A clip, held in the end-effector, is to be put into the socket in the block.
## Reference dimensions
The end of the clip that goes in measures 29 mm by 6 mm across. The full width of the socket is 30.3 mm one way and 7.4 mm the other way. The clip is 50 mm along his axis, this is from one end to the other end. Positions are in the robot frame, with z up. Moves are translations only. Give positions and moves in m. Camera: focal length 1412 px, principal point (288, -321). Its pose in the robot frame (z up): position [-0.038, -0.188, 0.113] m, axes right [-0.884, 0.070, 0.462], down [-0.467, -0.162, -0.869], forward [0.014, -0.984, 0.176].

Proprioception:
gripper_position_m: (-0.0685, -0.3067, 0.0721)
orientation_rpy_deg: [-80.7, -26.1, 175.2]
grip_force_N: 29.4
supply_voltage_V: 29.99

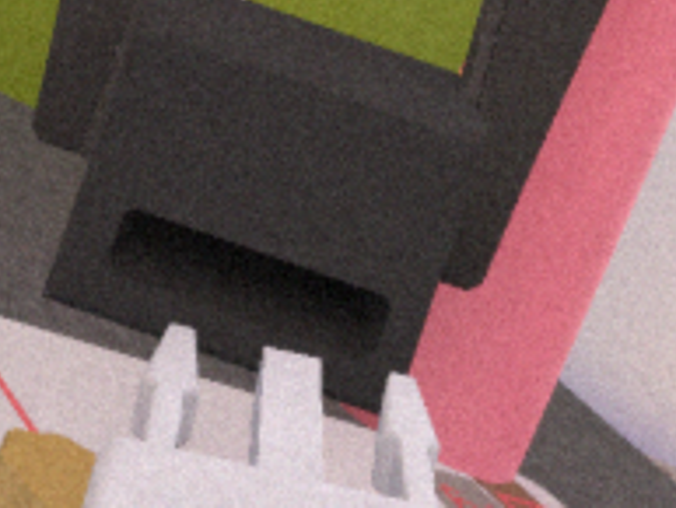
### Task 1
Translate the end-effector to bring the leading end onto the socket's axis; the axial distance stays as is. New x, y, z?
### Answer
(-0.0614, -0.3060, 0.0770)
